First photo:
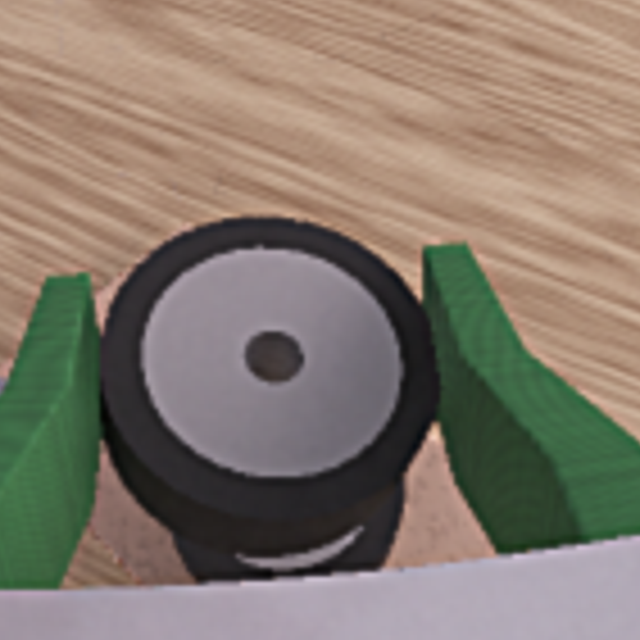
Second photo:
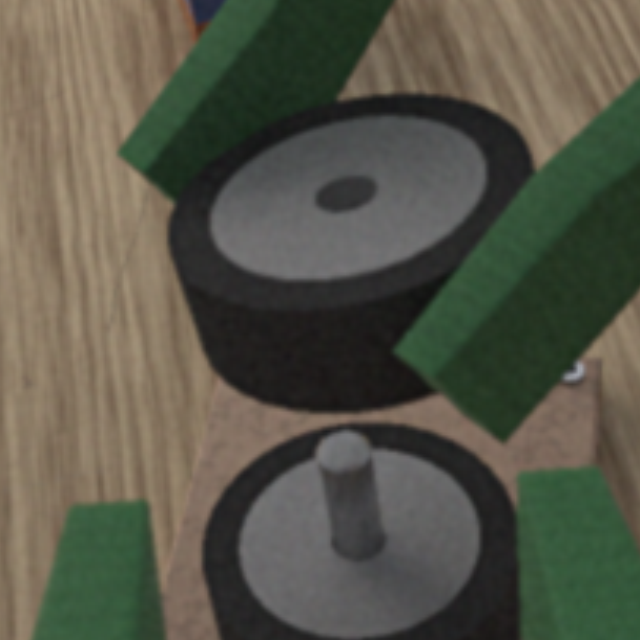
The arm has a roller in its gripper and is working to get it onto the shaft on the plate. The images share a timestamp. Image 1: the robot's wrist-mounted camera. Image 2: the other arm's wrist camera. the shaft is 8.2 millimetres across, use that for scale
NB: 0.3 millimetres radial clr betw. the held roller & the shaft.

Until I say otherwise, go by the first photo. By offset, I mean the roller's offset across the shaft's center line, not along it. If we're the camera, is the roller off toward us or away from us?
toward us

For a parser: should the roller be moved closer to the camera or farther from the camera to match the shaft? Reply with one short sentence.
It should be moved farther from the camera.

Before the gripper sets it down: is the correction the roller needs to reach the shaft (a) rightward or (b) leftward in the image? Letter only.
a

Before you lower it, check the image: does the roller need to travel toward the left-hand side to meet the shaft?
No

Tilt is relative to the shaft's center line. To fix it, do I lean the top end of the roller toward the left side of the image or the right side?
Left side

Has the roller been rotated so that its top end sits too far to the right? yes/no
yes
